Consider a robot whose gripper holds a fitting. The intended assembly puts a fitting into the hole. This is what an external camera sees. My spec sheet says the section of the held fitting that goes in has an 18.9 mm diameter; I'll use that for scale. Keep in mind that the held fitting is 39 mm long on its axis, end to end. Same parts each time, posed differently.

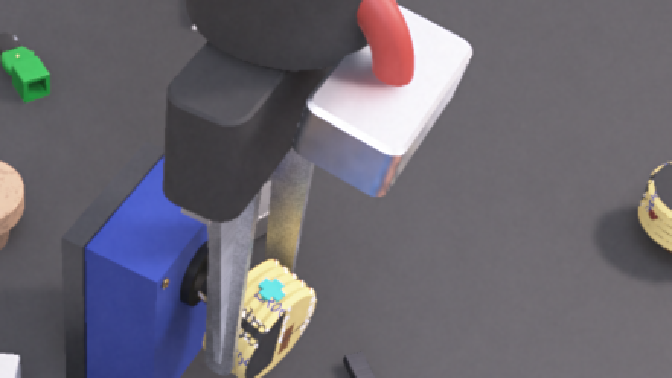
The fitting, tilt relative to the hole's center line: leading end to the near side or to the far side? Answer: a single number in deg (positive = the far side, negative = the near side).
+4
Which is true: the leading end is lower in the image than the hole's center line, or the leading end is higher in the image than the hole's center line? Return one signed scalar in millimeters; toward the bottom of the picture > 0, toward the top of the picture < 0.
+1
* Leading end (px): [212, 281]
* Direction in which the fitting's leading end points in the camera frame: [-0.71, -0.54, 0.45]

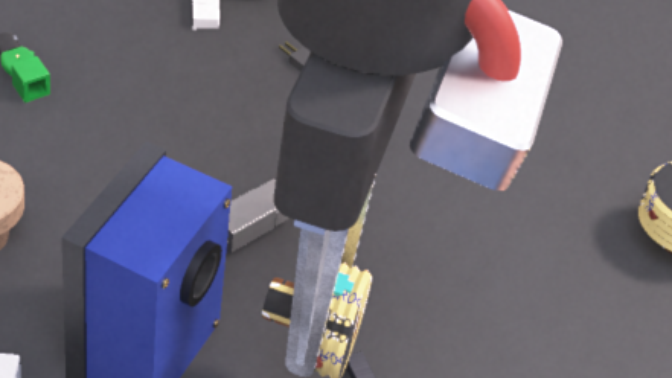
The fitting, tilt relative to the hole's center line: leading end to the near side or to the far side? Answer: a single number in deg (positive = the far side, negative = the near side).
-6
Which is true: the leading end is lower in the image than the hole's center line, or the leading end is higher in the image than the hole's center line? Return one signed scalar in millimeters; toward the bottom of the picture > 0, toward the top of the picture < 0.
-3
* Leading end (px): [268, 297]
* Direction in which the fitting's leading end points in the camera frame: [-0.93, -0.28, 0.26]

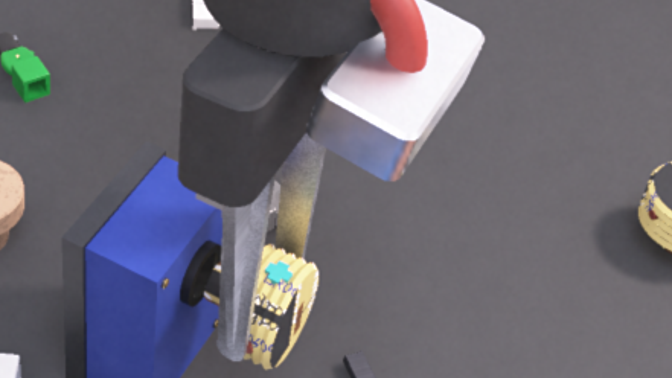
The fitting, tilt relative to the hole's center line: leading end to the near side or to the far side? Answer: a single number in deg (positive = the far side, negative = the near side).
0
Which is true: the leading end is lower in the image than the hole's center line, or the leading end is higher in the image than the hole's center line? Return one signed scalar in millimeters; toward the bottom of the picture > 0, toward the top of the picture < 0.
0
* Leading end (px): [214, 279]
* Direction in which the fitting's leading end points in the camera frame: [-0.86, -0.36, 0.37]

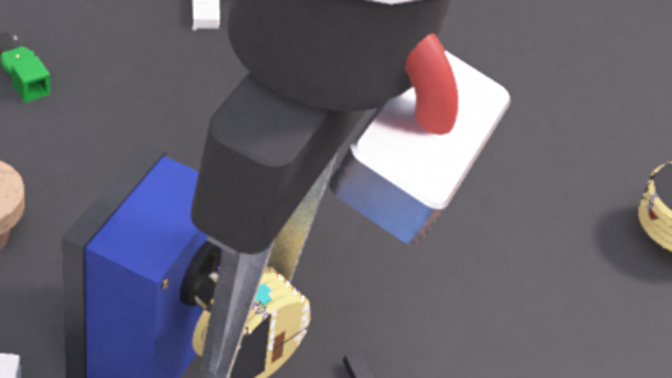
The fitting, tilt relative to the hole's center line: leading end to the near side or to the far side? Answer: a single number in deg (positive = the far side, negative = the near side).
+13
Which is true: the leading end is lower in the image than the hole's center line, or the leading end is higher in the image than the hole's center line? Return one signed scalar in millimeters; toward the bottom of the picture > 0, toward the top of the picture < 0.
+4
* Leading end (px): [211, 287]
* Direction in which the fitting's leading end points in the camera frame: [-0.62, -0.52, 0.59]

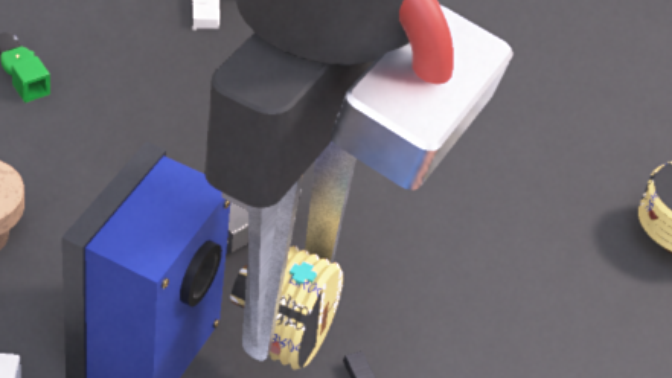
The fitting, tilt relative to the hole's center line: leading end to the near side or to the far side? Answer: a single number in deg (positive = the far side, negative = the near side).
+1
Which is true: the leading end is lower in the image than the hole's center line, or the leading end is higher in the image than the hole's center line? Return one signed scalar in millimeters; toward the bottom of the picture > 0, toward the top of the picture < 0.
-3
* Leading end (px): [240, 283]
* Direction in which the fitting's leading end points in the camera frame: [-0.86, -0.32, 0.39]

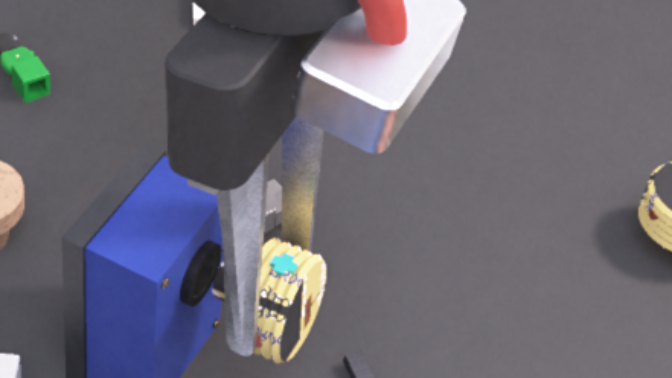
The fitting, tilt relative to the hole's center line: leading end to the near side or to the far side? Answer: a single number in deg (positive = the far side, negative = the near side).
+3
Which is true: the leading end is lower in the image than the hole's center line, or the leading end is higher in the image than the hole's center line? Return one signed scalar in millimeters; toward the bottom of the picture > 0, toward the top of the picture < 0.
-3
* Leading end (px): [222, 277]
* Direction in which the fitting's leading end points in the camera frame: [-0.86, -0.30, 0.41]
